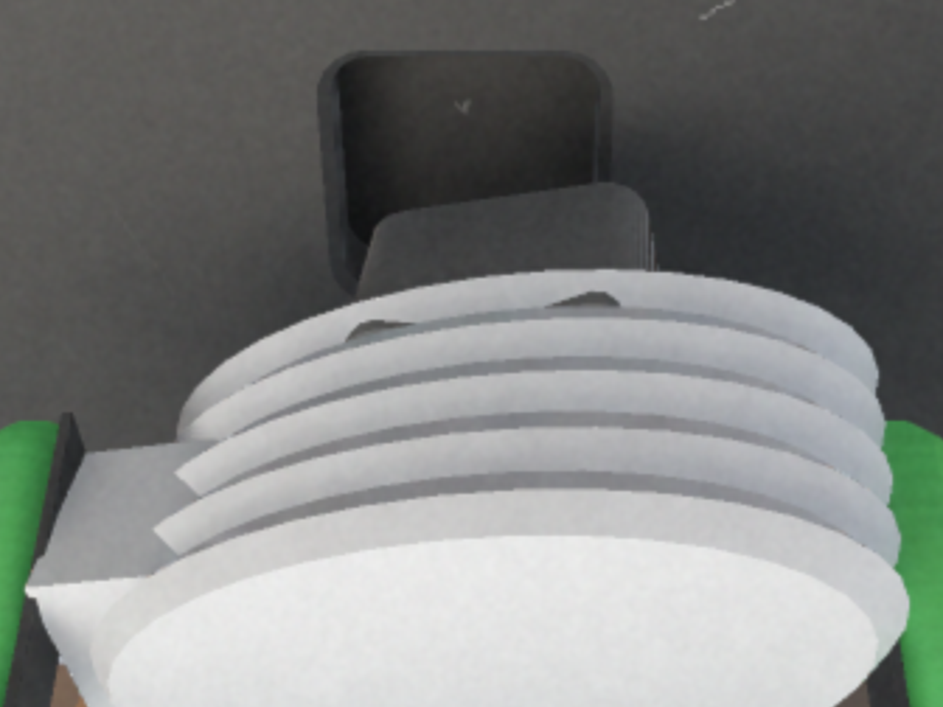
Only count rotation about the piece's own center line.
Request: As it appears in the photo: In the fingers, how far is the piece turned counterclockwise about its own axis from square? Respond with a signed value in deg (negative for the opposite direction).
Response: +12
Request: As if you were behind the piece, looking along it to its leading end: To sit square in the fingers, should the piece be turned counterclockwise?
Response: No
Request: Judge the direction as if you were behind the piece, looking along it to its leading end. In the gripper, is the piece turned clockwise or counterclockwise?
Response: Counterclockwise
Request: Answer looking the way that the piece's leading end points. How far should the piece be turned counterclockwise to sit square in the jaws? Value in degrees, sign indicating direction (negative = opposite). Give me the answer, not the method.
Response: -12
